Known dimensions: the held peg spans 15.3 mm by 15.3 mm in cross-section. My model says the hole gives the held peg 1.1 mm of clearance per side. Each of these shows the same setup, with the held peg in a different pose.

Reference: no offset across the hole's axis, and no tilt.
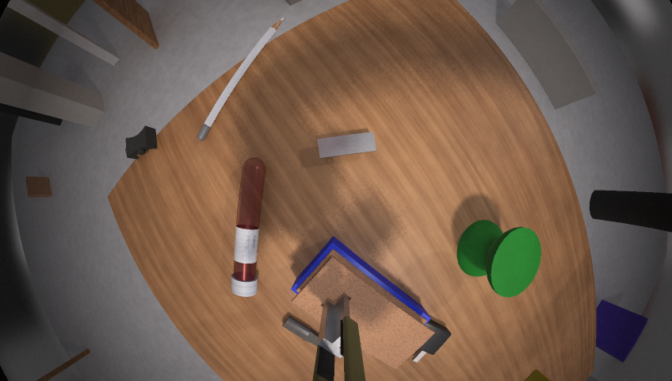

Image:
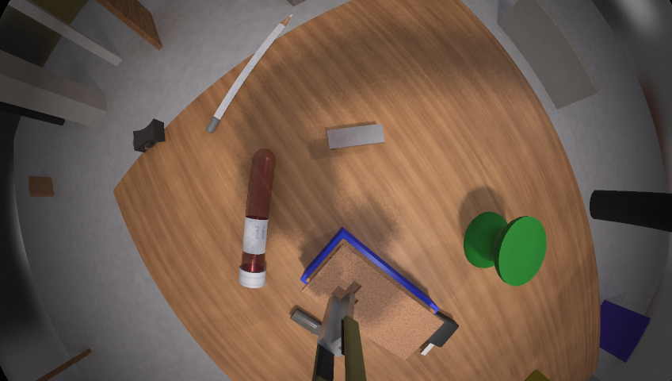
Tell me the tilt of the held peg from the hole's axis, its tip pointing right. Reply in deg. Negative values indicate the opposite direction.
+5
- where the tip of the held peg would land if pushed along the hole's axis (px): (344, 297)
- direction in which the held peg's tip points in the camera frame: [0.10, -0.11, 0.99]

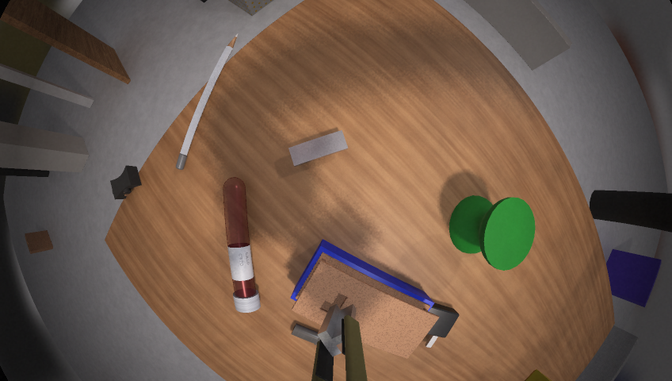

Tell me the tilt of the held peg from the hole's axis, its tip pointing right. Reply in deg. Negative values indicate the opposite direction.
+6
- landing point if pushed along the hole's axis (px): (344, 308)
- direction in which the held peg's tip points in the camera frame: [0.10, 0.14, 0.98]
